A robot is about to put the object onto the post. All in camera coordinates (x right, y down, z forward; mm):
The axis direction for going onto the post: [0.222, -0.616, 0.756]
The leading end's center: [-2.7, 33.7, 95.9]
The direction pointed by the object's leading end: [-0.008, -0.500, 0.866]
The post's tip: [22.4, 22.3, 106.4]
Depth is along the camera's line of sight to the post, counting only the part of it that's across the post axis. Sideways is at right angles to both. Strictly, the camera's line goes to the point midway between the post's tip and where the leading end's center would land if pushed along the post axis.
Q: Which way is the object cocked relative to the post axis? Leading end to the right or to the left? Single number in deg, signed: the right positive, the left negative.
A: -13
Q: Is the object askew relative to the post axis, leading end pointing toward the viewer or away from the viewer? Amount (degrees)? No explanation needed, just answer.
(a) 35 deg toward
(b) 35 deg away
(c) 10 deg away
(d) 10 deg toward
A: c
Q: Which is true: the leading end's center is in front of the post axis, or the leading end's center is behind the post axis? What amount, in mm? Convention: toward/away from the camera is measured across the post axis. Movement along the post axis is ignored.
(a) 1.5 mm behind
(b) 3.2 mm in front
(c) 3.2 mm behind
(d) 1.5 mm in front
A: c
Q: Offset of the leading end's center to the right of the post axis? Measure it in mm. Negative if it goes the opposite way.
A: -21.0
